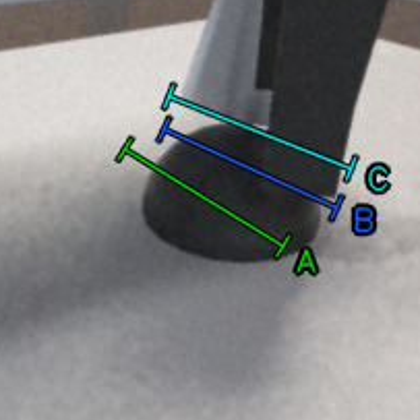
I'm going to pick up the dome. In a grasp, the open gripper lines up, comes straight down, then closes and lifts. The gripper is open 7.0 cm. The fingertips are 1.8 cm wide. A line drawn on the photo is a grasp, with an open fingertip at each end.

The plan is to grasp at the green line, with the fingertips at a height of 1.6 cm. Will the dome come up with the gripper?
No.
